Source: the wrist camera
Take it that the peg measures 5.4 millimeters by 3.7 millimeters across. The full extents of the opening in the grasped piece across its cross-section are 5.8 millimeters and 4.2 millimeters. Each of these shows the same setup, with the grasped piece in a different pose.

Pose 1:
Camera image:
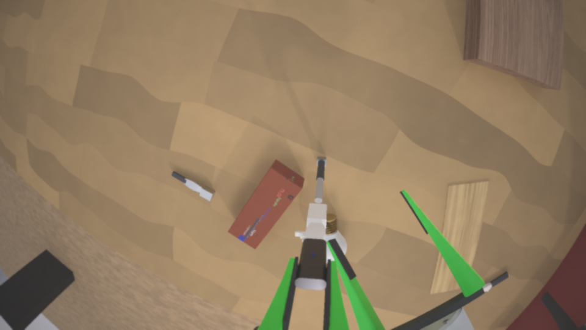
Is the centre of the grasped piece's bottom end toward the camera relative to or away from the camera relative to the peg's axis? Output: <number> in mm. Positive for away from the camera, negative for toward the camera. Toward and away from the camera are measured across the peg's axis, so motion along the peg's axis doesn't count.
0.0

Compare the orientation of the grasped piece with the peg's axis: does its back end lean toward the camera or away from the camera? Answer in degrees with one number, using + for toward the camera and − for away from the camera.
0

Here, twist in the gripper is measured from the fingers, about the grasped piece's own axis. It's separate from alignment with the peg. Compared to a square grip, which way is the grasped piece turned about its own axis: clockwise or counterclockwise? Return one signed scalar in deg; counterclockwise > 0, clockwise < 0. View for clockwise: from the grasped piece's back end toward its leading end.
0

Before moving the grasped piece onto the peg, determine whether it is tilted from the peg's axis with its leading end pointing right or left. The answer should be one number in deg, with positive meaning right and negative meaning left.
0
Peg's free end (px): (318, 200)
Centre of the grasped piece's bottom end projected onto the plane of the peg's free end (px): (318, 200)

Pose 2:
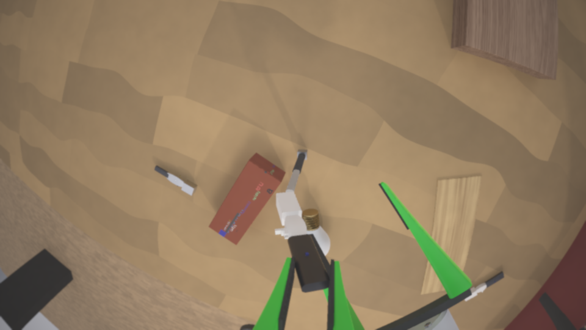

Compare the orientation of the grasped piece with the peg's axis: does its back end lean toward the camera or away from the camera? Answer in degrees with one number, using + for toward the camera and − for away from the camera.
-3

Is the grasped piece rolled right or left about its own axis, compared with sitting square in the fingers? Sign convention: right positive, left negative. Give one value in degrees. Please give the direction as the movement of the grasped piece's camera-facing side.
+2

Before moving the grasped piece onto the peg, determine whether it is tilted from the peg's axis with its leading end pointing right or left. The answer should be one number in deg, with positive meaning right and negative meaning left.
-22
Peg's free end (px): (289, 192)
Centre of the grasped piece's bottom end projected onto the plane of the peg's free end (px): (287, 191)

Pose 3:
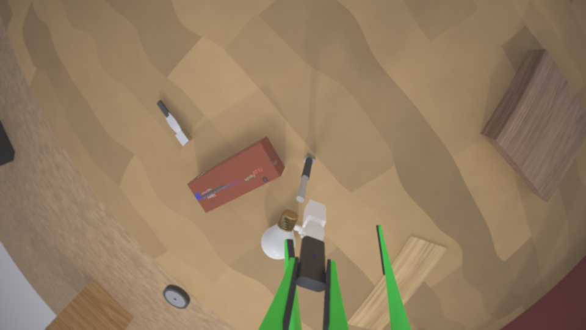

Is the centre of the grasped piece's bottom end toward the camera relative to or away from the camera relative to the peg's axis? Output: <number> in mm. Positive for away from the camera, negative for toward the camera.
+2.0

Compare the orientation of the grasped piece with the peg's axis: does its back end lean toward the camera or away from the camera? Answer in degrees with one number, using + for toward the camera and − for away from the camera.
-1

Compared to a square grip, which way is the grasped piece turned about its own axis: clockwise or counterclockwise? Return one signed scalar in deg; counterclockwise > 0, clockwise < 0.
-20

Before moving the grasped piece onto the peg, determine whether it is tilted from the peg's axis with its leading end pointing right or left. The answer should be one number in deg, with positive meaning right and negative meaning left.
-2
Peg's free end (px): (300, 199)
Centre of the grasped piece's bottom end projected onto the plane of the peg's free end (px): (315, 204)

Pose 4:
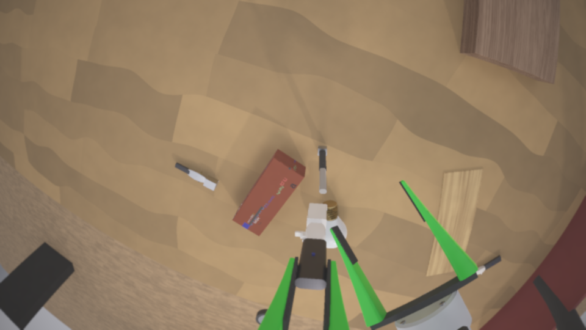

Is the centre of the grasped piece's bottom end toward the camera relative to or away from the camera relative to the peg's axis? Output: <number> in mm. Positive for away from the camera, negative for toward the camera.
-0.4

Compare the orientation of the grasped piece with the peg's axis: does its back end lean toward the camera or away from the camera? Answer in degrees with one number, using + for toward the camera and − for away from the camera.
+4

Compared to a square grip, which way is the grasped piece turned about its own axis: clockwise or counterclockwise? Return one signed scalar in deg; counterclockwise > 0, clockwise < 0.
0

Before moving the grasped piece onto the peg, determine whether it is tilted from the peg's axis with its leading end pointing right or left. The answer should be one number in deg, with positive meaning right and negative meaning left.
+1
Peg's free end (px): (323, 191)
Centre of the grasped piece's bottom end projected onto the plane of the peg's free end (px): (318, 190)

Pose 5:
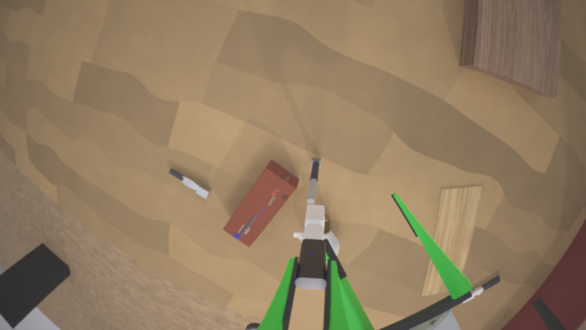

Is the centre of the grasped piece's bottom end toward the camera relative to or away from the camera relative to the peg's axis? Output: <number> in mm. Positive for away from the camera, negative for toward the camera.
-2.0

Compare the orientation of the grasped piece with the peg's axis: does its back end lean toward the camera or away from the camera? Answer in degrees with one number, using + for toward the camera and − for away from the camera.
+1

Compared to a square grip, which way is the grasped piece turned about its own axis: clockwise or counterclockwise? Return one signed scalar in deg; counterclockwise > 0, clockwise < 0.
0

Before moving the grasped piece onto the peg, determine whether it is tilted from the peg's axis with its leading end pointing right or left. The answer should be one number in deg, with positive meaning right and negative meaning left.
-1
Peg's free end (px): (310, 201)
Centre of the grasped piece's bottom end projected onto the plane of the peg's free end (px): (316, 199)

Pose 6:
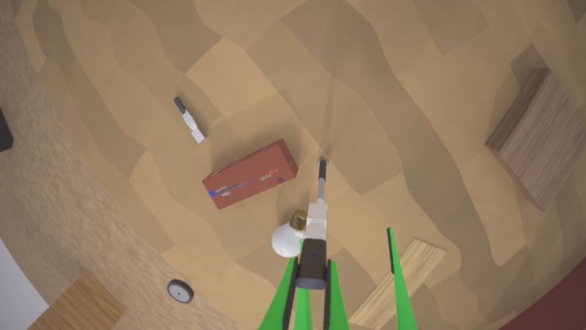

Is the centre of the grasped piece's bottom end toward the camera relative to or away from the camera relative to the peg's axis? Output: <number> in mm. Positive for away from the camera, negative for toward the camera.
-0.8

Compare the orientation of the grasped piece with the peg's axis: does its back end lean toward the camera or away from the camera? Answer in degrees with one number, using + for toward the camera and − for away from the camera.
0

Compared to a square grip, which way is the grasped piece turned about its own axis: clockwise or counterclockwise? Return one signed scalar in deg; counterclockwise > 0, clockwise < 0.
0

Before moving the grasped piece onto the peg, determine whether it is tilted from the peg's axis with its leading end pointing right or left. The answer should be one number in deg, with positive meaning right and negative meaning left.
0
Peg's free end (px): (320, 201)
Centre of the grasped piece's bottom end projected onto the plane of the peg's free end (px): (318, 199)

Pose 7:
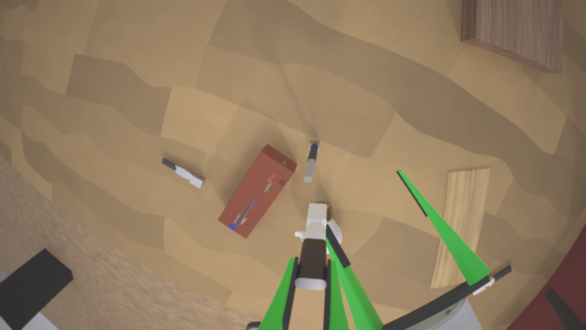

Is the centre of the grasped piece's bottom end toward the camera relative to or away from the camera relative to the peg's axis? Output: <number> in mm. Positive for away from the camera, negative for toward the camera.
+16.9

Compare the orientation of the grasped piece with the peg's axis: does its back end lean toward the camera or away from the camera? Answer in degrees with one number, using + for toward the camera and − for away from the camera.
0

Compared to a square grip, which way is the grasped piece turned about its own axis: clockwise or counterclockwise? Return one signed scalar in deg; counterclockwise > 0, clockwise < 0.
0

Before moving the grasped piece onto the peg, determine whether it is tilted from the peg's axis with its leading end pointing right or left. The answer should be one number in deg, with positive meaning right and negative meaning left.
0
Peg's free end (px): (308, 179)
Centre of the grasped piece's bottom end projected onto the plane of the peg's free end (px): (318, 204)

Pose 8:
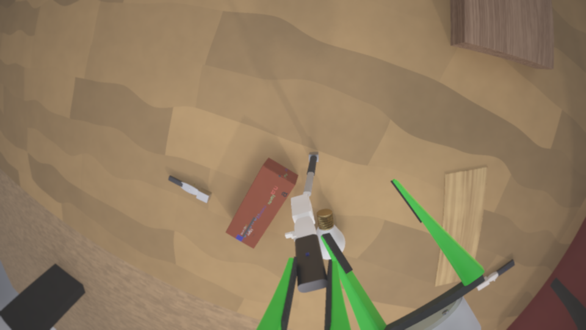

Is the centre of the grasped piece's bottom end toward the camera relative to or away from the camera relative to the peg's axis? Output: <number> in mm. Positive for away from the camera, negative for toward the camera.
-1.2

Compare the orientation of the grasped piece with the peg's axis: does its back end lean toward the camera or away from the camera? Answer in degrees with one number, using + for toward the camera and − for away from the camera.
-5

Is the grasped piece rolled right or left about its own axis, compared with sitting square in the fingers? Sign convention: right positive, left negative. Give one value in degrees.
-17

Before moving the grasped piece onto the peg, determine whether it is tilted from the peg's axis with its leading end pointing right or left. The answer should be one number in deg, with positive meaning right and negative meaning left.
-11
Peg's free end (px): (307, 194)
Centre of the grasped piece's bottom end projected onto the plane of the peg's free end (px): (303, 191)
